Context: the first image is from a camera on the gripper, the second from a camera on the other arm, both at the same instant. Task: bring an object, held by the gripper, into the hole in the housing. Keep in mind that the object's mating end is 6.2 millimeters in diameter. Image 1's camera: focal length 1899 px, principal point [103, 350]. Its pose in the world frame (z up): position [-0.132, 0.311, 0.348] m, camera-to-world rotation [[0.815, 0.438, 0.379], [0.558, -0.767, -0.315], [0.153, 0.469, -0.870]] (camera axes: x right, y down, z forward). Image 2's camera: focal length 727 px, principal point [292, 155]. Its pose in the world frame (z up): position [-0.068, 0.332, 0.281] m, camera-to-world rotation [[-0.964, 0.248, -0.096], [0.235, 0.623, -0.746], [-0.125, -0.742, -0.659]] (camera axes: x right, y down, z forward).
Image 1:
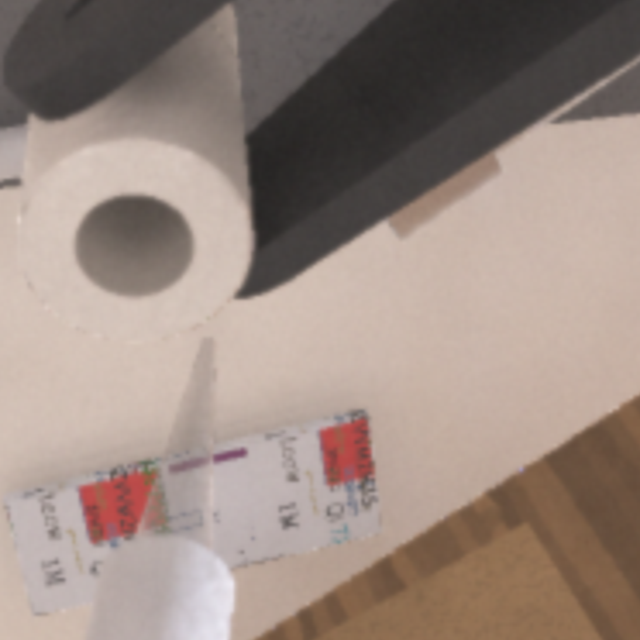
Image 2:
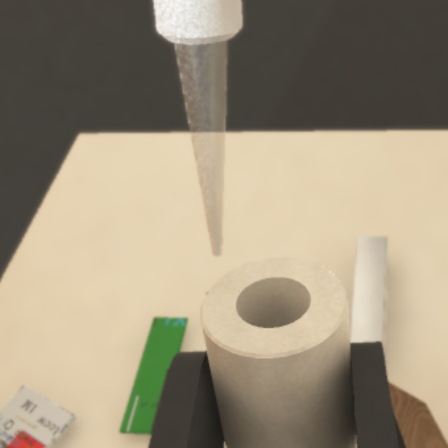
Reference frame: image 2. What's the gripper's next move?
Tilt the object's tail end 4.5° left and 5.7° closer to the camera, pivoting on its leading end. Move the object 6.5 mm right and 2.1 mm farther from the camera. Then guide it straight in.
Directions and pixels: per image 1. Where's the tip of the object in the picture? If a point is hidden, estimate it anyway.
[208, 342]
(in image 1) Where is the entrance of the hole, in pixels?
[134, 246]
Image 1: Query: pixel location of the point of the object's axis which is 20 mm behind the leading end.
[181, 496]
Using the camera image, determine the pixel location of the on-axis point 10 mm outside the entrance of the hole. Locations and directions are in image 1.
[133, 308]
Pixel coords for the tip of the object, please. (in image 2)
[217, 253]
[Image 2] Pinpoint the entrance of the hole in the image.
[273, 301]
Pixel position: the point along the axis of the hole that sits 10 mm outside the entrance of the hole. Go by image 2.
[265, 244]
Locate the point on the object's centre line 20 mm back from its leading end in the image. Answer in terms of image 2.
[206, 109]
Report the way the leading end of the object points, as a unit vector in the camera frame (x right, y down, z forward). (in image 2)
[0.02, 0.92, 0.40]
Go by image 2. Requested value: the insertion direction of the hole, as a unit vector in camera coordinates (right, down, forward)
[0.09, 0.86, 0.50]
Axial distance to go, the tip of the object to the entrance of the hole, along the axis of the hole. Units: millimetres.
11.3 mm
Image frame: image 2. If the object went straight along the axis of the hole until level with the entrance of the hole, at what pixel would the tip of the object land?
[228, 319]
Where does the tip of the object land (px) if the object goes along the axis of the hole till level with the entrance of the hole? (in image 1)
[205, 270]
